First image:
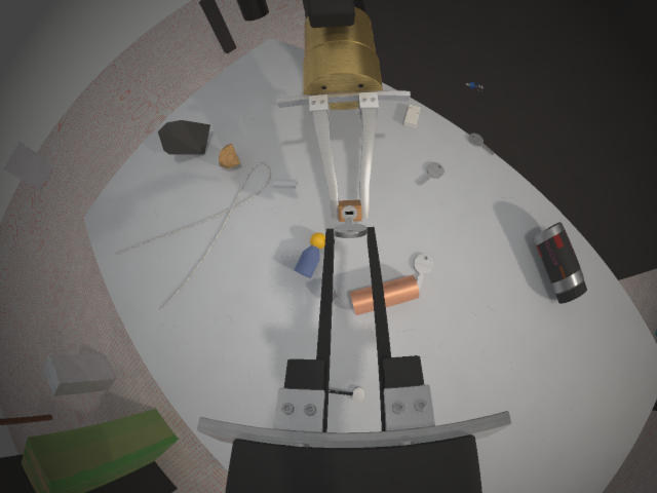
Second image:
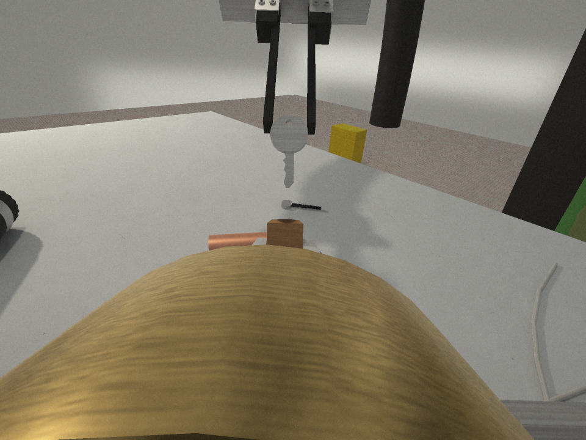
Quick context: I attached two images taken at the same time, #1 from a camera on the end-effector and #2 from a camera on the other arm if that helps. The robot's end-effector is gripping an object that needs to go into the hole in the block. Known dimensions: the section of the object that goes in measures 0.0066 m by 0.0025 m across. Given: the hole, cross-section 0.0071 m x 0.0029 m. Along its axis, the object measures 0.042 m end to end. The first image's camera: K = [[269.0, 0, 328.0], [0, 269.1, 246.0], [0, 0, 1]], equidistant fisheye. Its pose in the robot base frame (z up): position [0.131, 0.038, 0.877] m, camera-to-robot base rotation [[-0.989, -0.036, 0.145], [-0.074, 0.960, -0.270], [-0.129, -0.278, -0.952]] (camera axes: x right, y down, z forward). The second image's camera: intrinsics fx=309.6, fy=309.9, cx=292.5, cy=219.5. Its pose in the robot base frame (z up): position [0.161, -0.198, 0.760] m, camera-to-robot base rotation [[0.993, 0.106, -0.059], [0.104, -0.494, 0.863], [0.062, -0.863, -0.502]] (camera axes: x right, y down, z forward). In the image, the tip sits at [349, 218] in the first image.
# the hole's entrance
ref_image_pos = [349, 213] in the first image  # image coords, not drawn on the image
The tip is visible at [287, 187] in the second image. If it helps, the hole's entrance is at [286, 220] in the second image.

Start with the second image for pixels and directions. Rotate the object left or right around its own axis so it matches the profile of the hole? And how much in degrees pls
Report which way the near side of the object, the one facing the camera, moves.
Hard to tell from this view: somewhere between 23.0° left and 8.0° right. I'd look again from closer, or from another side.

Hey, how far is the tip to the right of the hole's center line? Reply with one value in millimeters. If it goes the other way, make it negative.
0

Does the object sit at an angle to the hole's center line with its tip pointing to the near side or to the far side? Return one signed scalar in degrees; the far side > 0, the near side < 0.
0.0

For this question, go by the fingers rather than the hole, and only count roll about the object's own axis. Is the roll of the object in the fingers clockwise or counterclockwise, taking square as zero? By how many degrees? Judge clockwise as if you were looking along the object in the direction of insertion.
Hard to tell from this view: probably between 20.0° clockwise and 11.0° counterclockwise. I'd look again from closer, or from another side.
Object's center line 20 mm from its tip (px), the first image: [350, 225]
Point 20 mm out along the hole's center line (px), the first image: [349, 219]
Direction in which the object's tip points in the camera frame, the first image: [0.06, -0.34, 0.94]
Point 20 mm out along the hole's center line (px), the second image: [287, 185]
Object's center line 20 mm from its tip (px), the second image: [288, 153]
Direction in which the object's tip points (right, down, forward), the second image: [-0.03, 0.99, -0.11]
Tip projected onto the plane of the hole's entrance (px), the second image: [286, 220]
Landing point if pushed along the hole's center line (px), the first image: [349, 213]

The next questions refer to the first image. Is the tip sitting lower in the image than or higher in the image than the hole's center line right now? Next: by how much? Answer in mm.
0 mm

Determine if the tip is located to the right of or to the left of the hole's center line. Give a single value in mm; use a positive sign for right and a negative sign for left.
0
